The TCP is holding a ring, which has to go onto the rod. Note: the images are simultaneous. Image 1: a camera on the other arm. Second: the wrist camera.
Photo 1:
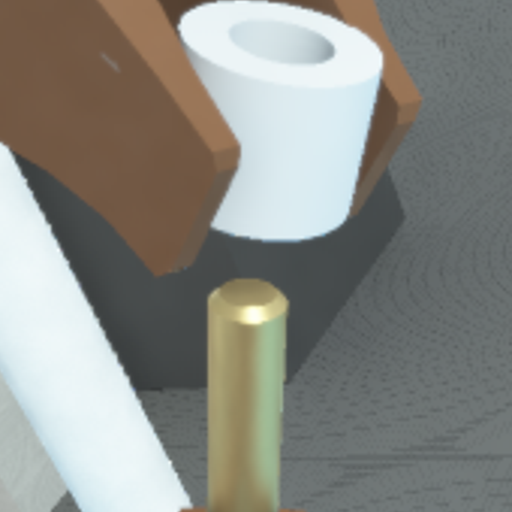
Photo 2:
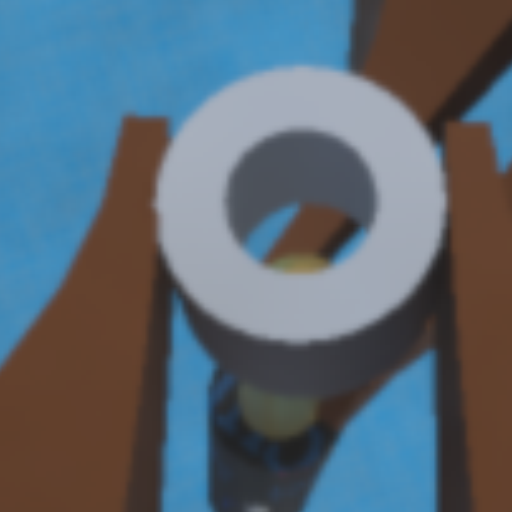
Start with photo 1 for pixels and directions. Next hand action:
Swing the ring's back end 8° left and 2° away from the camera, pivoting on its leading end. Then push it straight on.
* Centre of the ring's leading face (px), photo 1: (255, 192)
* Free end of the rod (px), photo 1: (248, 292)
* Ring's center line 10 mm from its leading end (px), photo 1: (275, 79)
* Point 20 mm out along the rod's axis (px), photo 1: (253, 70)
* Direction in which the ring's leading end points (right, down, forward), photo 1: [-0.16, 0.76, 0.63]
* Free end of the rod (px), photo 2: (302, 306)
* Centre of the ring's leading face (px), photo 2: (308, 270)
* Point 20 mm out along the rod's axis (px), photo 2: (316, 247)
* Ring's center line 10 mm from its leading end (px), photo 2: (302, 218)
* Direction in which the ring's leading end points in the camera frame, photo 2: [-0.01, 0.40, 0.92]
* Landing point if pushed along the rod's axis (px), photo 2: (302, 297)
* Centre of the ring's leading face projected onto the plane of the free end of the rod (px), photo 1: (252, 295)

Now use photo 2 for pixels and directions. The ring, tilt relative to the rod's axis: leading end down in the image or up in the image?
Down

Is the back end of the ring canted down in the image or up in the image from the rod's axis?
Up
